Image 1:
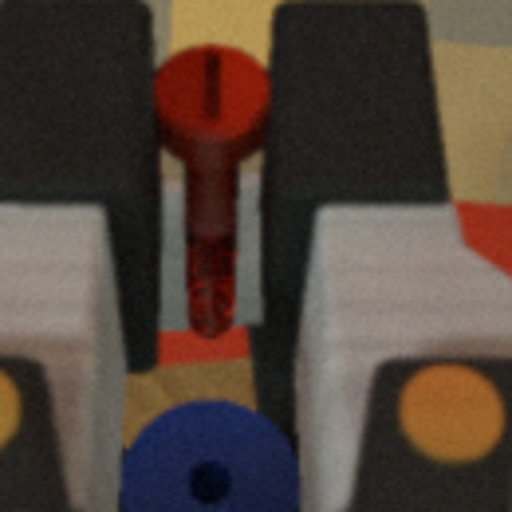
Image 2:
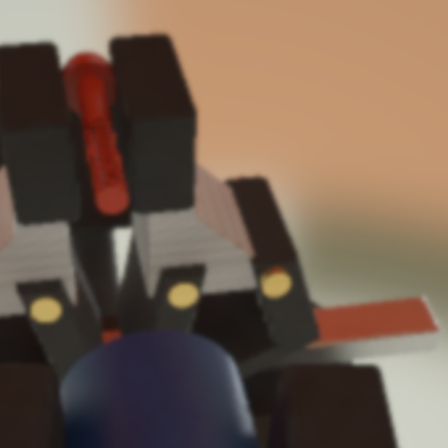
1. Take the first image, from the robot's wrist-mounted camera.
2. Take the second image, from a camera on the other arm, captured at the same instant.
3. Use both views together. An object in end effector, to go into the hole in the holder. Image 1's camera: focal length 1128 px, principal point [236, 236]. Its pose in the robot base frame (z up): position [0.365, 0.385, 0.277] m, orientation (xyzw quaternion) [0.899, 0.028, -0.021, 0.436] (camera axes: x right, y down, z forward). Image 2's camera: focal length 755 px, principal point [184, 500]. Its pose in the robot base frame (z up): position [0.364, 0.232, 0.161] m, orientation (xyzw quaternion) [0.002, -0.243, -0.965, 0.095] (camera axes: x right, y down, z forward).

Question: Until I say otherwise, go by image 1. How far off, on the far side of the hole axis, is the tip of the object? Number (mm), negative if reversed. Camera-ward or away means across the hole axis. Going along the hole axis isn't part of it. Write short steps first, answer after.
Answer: Image 1: leading end at [210, 319], hole at [209, 482]
Image 2: leading end at [112, 200], hole at [150, 398]
Let g be the gap along the axis, d the offset away from image 1's camera, and s the offset to the right in image 1
s ≈ 0.0 mm
In image 1 it looks 13.2 mm out along the axis: 0.35 g + 0.94 d = 13.2
In image 2 it looks 24.3 mm out along the axis: 0.75 g + 0.66 d + 0.07 s = 24.3
Solving: g = 29.8 mm, d = 2.9 mm
=> 2.9
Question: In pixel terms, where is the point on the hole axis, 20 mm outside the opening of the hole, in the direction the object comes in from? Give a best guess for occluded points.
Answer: [210, 402]
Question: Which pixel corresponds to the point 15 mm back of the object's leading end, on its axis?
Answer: [211, 218]
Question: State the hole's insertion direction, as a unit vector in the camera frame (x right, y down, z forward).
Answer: [-0.02, 0.54, 0.84]
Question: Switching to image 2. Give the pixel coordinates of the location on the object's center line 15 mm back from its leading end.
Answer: [98, 133]
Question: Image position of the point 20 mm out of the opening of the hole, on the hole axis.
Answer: [124, 272]
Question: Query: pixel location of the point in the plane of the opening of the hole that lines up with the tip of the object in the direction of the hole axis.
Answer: [149, 378]
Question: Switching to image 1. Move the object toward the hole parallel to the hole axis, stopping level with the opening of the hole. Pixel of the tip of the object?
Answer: [210, 454]
